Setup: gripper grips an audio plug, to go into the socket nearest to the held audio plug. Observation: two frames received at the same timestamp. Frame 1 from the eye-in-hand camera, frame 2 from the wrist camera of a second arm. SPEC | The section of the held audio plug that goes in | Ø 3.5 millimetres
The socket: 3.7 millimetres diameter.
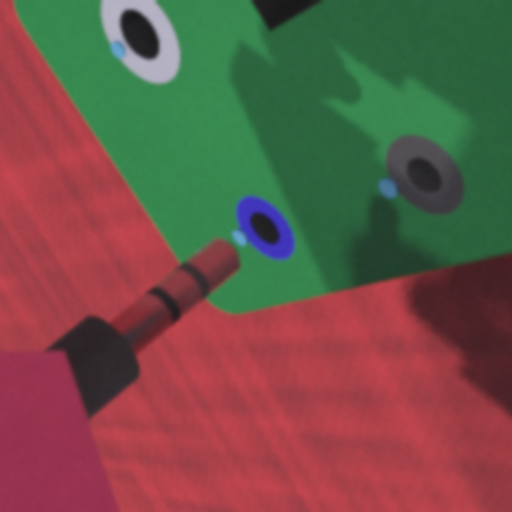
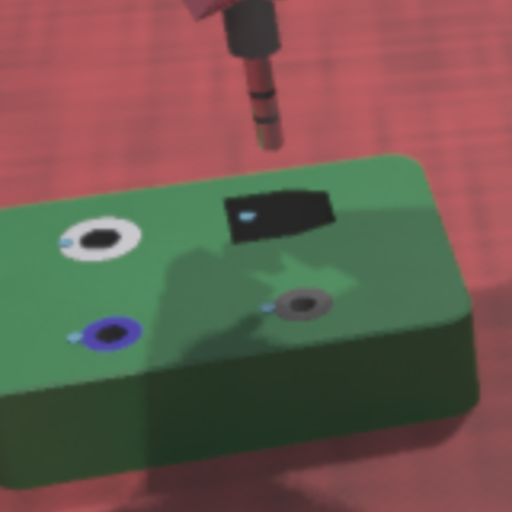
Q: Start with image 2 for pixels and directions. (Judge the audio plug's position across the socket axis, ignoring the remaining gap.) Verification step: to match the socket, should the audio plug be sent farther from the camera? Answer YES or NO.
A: NO
